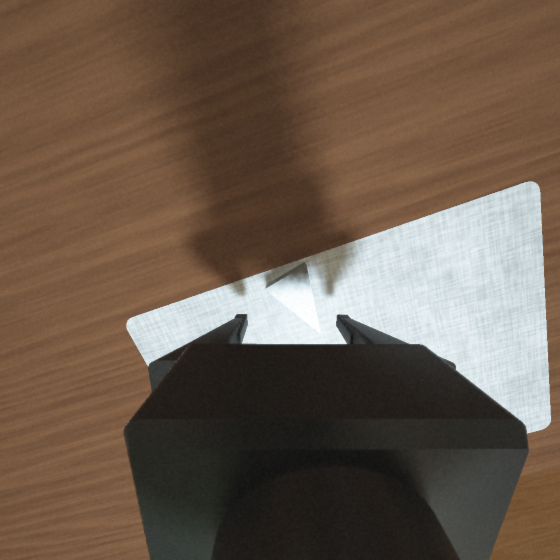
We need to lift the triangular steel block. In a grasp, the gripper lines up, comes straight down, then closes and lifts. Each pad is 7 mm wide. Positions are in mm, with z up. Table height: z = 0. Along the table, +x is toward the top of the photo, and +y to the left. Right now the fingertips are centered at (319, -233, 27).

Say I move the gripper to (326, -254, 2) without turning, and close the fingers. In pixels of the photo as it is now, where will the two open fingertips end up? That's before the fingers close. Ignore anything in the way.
(277, 298) and (354, 299)

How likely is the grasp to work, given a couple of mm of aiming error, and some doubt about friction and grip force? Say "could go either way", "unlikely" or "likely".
could go either way
